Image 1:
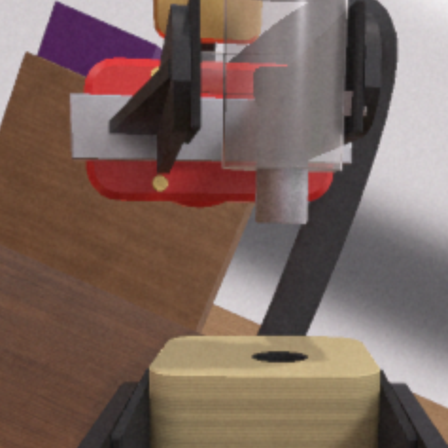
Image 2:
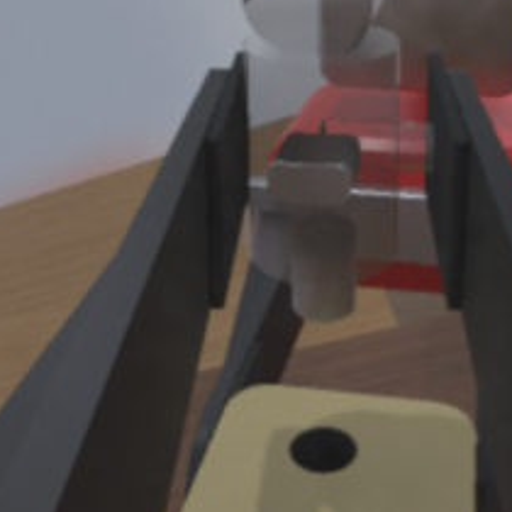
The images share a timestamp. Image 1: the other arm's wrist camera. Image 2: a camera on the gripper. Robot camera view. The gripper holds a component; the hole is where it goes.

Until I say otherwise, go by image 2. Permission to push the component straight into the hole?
Yes. It's lined up and straight, so guide it straight in.
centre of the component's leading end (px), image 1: (281, 222)
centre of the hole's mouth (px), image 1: (279, 356)
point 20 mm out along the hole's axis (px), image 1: (280, 244)
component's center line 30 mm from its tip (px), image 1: (285, 43)
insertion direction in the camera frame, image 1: [-0.01, 0.99, 0.15]
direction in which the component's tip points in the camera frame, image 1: [-0.02, 0.99, 0.15]
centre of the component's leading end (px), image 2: (324, 305)
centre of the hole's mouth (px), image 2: (323, 449)
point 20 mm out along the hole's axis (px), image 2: (323, 329)
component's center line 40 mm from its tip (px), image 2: (321, 35)
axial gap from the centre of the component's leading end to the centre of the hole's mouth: 23.8 mm
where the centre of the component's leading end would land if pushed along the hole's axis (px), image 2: (323, 449)
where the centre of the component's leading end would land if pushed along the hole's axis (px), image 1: (279, 356)

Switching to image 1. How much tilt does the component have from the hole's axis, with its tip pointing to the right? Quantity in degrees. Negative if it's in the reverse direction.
-0.8
